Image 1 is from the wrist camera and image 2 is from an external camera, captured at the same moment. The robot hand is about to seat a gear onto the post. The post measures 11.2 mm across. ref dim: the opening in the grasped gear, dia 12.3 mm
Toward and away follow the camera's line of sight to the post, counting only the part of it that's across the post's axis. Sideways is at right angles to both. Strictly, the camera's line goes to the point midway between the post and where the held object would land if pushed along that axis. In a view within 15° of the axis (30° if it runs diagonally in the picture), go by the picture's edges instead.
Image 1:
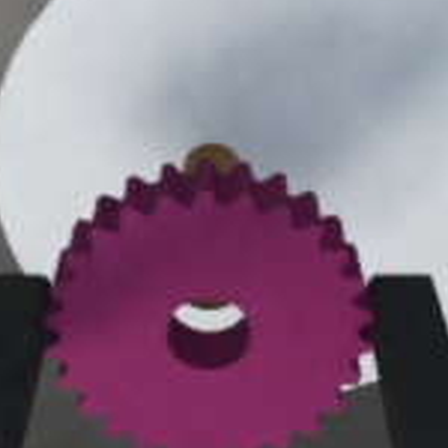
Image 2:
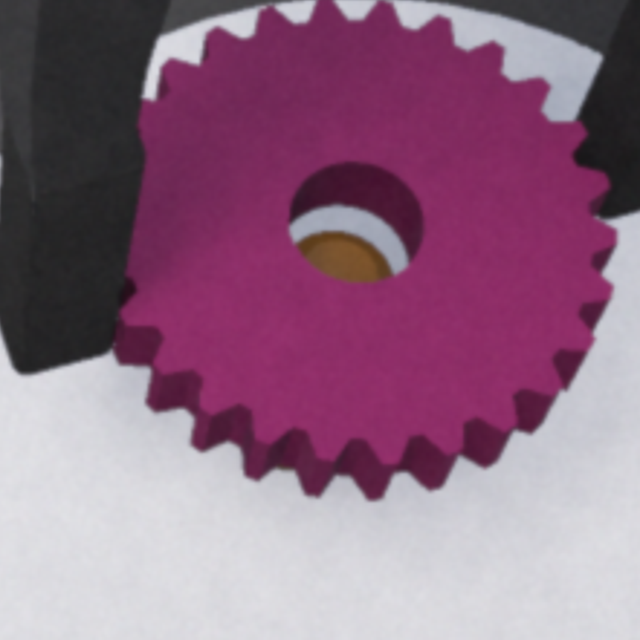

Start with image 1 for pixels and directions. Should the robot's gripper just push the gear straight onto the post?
Yes. It's lined up and straight, so slide it straight on.
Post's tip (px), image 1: (209,288)
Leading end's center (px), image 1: (209,296)
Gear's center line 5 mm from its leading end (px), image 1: (209,316)
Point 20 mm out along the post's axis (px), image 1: (207,374)
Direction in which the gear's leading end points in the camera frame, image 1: [0.00, -0.36, 0.93]
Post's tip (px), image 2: (339,274)
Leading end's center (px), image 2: (342,265)
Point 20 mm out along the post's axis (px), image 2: (370,179)
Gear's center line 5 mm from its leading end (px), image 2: (349,242)
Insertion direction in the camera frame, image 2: [0.01, 0.43, 0.90]
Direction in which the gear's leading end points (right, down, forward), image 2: [0.00, 0.43, 0.90]
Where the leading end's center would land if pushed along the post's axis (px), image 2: (339,274)
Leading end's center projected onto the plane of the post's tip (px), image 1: (209,288)
